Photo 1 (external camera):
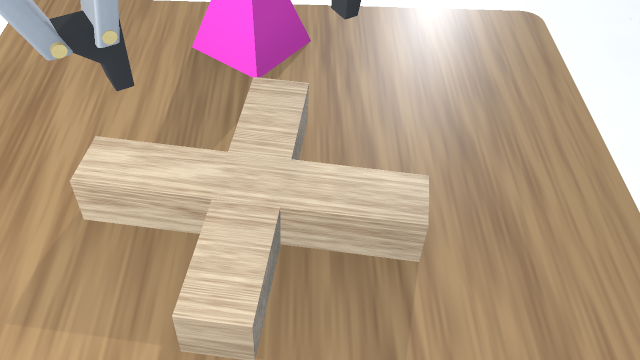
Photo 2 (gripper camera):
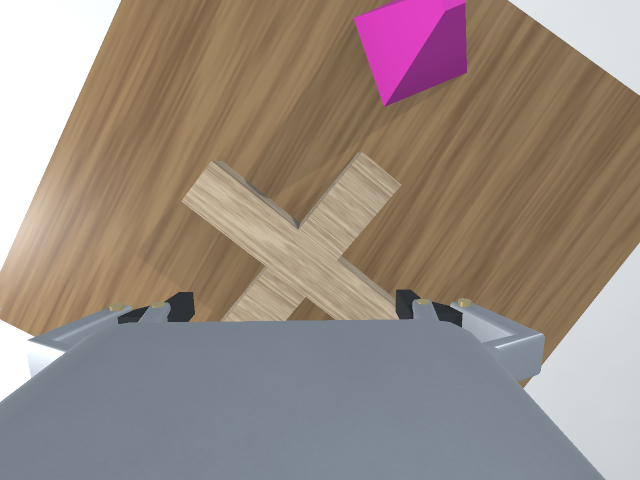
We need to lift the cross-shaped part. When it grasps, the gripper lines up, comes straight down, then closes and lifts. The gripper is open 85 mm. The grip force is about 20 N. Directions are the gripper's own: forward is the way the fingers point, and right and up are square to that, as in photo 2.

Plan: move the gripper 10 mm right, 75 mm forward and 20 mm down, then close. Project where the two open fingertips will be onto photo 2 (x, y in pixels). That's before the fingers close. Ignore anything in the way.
(251, 287) and (386, 286)

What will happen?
A finger hits the cross-shaped part on the way in.
